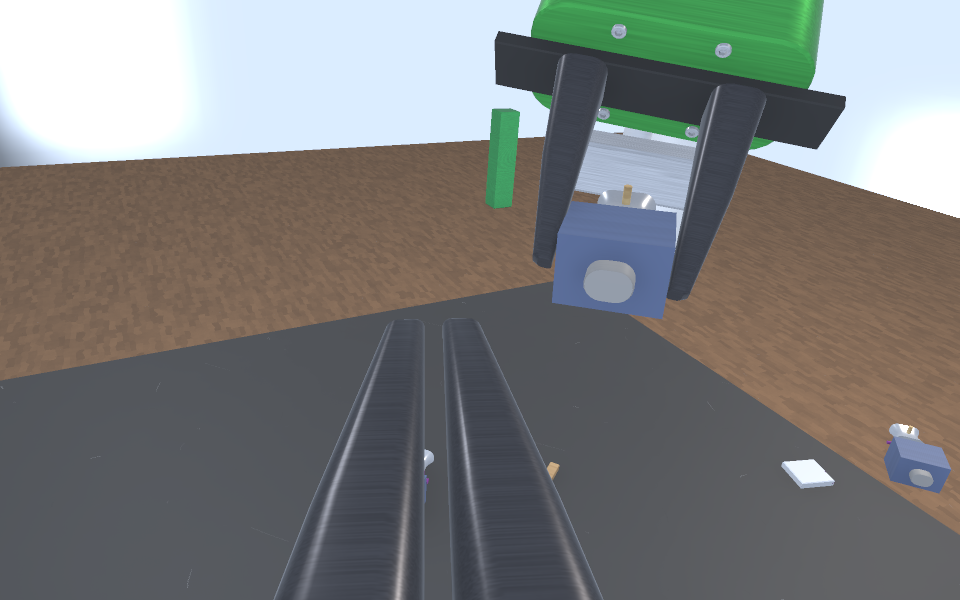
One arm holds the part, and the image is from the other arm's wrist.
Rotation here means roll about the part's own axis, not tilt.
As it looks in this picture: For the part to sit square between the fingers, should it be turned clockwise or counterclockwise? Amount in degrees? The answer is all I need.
clockwise, 7°
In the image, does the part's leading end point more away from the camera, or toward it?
toward
